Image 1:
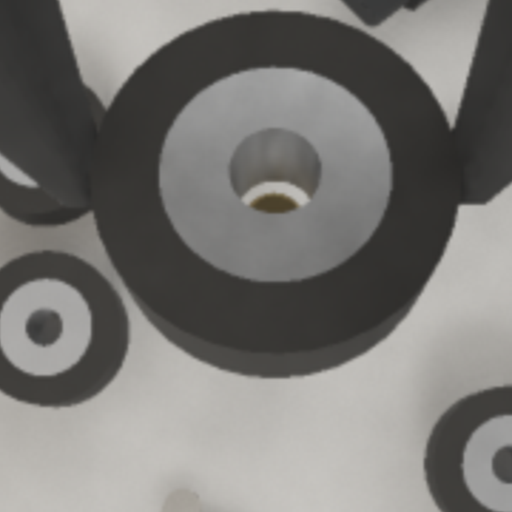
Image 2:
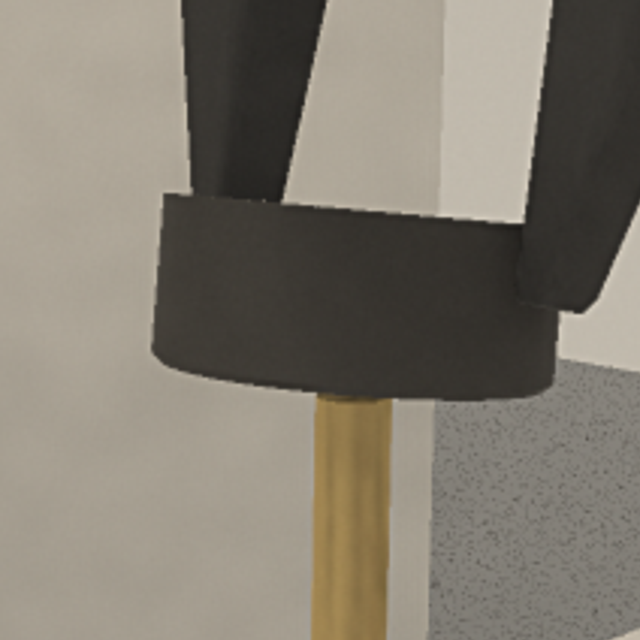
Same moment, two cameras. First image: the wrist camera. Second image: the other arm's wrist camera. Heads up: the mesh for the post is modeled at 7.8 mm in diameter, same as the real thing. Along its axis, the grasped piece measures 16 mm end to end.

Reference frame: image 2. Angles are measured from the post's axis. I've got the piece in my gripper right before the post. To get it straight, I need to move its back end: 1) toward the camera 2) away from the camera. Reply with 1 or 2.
1
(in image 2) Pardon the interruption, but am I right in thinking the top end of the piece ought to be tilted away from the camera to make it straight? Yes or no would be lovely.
No
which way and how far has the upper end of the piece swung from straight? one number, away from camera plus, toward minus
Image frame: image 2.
+4°
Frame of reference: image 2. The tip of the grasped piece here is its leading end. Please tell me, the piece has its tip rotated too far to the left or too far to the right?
Too far to the left.
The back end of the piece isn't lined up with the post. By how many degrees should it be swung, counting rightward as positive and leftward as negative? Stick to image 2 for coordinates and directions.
-4°
